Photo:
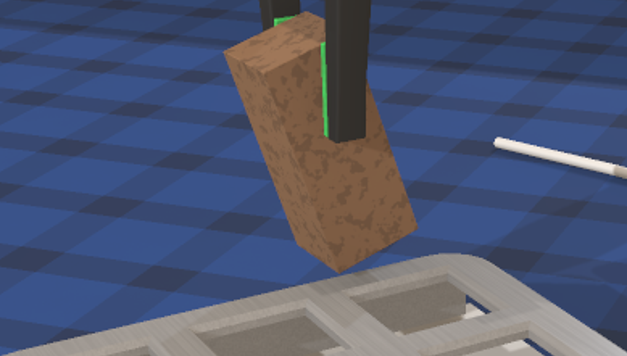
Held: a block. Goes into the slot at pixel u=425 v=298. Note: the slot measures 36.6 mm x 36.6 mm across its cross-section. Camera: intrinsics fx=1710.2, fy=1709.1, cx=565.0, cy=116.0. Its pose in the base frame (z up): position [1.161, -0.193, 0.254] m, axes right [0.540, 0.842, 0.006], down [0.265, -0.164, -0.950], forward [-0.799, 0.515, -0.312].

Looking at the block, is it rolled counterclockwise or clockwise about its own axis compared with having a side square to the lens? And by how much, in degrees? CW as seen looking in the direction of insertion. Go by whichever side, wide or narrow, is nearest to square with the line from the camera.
19° counterclockwise
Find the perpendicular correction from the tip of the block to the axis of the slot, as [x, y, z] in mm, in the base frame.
[41.9, 3.2, 0.0]
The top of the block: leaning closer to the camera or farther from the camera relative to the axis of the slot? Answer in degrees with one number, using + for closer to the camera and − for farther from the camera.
7
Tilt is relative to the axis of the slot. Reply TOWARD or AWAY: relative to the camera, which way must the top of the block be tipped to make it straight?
AWAY
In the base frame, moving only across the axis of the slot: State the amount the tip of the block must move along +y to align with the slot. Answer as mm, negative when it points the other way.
3.2
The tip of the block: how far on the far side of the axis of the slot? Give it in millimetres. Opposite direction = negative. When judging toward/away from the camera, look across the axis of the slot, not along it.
36.1
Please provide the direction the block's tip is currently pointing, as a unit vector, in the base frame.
[0.01, 0.29, -0.96]
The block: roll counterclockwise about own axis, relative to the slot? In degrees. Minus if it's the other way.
1
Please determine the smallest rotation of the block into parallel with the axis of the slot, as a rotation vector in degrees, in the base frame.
[-17, 1, 0]
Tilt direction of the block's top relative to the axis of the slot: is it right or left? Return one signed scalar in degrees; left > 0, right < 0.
16
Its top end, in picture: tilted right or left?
left
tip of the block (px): (357, 237)
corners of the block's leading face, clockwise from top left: (297, 245), (374, 202), (418, 229), (339, 274)
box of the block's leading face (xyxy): [297, 202, 418, 274]
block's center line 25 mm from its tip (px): (334, 174)
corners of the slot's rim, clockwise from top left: (348, 291), (447, 267), (503, 306), (400, 332)
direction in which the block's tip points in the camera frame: [0.25, 0.86, 0.44]
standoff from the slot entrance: 7.5 mm
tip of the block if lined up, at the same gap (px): (424, 277)
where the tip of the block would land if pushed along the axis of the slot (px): (358, 257)
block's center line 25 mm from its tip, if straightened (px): (355, 167)
